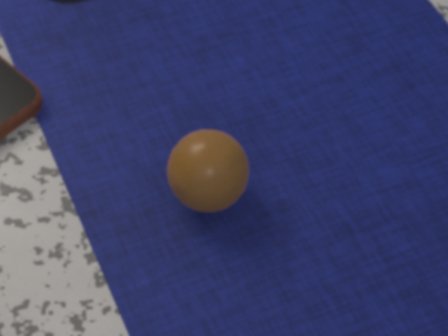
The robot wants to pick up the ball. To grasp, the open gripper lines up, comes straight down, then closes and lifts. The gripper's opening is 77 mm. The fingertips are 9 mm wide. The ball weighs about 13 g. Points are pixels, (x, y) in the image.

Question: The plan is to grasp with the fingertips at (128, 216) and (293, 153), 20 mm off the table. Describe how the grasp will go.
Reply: It's held firmly, and lifts cleanly.
